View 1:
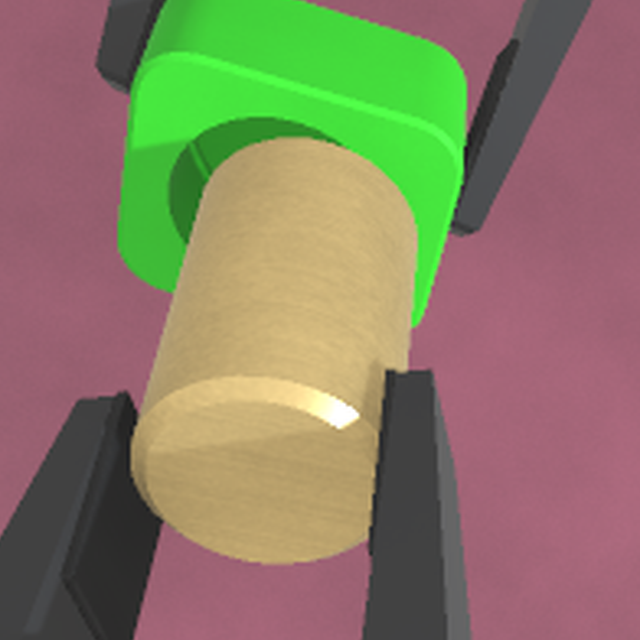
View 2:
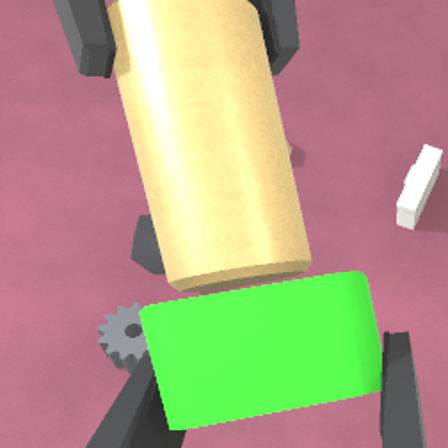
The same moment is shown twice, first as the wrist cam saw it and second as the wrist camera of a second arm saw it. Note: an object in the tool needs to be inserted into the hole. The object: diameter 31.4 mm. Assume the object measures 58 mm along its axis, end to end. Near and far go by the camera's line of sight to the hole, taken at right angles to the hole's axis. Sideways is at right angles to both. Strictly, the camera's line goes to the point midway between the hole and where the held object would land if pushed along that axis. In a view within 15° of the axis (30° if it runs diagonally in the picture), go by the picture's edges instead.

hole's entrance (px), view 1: [279, 213]
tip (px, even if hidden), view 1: [311, 225]
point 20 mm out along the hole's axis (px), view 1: [263, 290]
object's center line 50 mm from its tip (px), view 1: [271, 445]
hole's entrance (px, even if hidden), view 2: [269, 289]
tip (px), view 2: [244, 281]
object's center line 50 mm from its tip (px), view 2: [189, 48]
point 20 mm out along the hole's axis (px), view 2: [249, 200]
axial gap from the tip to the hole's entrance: 2.6 mm
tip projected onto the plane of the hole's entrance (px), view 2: [247, 293]
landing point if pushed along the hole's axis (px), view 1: [313, 216]
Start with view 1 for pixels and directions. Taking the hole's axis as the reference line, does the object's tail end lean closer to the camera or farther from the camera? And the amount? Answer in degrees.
0.0°
